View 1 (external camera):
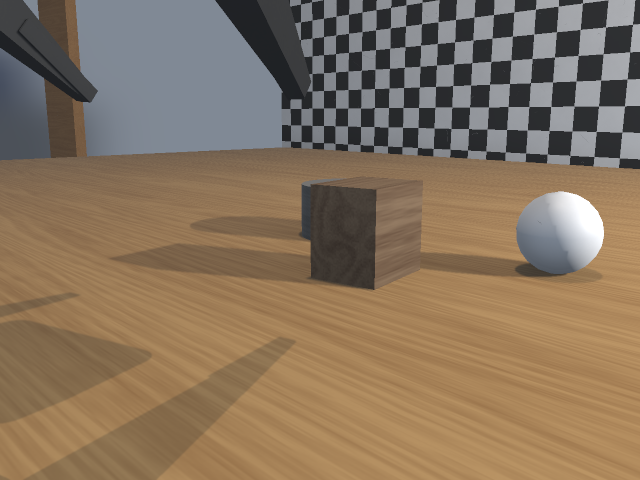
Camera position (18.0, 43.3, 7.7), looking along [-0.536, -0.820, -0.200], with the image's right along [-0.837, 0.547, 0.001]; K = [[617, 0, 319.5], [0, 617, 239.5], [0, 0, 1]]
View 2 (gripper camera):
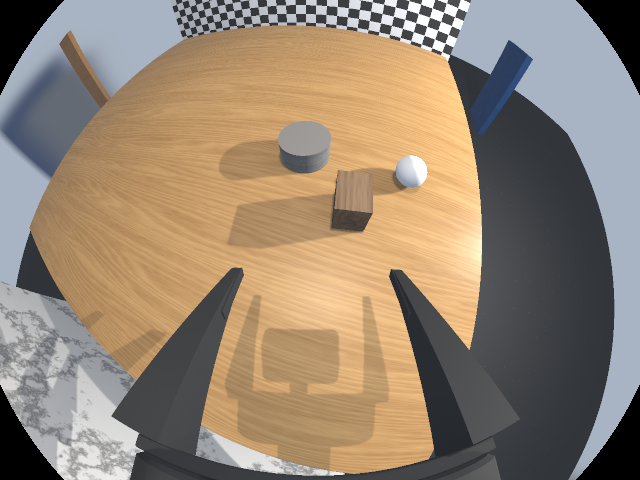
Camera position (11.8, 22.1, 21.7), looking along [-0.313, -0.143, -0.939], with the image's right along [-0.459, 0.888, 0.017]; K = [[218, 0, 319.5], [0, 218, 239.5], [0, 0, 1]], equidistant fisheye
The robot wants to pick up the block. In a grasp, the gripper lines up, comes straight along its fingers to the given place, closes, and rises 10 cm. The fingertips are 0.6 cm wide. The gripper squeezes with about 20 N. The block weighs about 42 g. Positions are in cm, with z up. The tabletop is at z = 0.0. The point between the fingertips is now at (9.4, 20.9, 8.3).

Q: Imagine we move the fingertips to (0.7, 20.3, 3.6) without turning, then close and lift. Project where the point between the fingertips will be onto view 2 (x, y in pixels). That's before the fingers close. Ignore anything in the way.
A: (352, 200)

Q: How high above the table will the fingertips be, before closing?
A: 3.6 cm

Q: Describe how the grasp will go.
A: It's held firmly, and lifts cleanly.
